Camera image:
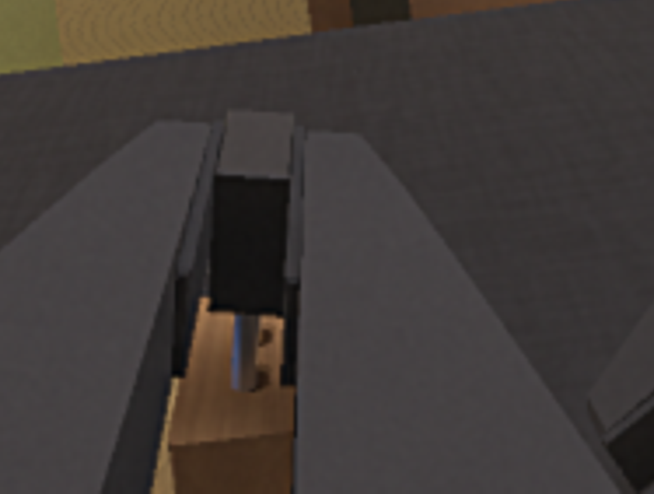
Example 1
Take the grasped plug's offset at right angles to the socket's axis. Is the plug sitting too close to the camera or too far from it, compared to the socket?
Too close
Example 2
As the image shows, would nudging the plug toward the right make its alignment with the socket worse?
No
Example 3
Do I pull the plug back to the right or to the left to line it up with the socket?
right
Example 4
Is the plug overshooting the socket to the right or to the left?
left
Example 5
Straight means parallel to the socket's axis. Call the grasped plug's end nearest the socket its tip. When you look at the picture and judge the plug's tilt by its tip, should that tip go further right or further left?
The tip should go further right.
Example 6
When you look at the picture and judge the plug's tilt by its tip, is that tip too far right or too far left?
The tip is too far left.
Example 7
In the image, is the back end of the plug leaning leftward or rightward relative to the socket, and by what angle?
Rightward, 11°
